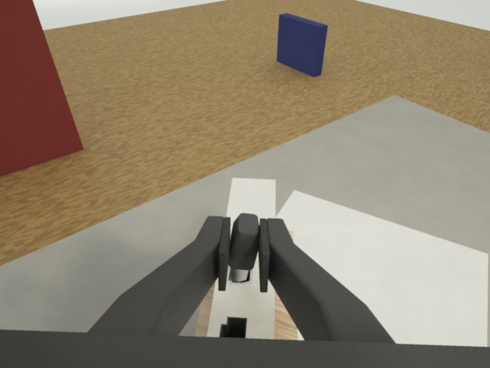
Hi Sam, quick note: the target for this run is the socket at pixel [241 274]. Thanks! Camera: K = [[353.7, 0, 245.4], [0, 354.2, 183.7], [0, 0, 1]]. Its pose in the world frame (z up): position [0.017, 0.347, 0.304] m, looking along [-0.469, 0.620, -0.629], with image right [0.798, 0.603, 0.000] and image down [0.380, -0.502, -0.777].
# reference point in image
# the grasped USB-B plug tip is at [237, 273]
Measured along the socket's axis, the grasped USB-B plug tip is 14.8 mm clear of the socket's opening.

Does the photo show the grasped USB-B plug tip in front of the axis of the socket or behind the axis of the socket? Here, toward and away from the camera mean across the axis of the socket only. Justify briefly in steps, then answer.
Bottom at [237, 273], socket at [241, 274]
Gap along the axis ≈ 14.8 mm
Pushed straight in, it lands at [237, 294]
Its miss has a component of 19.4 px toward the viewer
Scale that way ≈ 1.9 px/mm
Offset = 19.4 / 1.9 = 10.2 mm
=> in front
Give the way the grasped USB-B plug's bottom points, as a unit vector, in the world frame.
[-0.14, -0.05, -0.99]
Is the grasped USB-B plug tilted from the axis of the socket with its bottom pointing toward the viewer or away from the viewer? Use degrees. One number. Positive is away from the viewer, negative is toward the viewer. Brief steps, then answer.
If it were straight, the grasped USB-B plug would be seen about 37° from end-on
It's seen about 35° from end-on
Its rear end leans 37 - 35 = 2° toward the viewer, so its bottom points away from the viewer
=> +2
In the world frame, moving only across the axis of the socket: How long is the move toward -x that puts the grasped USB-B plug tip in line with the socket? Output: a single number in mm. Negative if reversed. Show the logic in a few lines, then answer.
Move to the right ≈ 1.7 mm, along [0.78, 0.63, 0.00]
Move away from the viewer ≈ 10.2 mm, along [-0.63, 0.78, 0.00]
x: 1.7 × 0.78 + 10.2 × -0.63 = -5.1 mm
=> +5.1
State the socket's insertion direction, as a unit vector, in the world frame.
[0.00, 0.00, -1.00]
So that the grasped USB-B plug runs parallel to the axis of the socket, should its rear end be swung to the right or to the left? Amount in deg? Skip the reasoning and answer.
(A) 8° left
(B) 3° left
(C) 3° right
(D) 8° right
A
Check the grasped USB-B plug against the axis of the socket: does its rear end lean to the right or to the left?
right
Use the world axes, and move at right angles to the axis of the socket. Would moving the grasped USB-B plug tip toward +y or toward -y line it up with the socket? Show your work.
Move to the right ≈ 1.7 mm, along [0.78, 0.63, 0.00]
Move away from the viewer ≈ 10.2 mm, along [-0.63, 0.78, 0.00]
y: 1.7 × 0.63 + 10.2 × 0.78 = 9.0 mm
=> +y
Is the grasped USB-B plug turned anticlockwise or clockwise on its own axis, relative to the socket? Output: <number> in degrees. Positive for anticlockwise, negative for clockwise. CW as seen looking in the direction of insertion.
+3
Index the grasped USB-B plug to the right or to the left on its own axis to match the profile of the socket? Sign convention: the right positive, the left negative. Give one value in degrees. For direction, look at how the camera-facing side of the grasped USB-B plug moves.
-3
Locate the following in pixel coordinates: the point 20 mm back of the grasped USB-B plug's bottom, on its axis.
[244, 242]
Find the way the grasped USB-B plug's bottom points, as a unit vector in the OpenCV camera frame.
[-0.14, 0.74, 0.66]
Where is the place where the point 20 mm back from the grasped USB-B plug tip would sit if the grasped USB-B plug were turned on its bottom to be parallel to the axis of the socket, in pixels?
[236, 240]
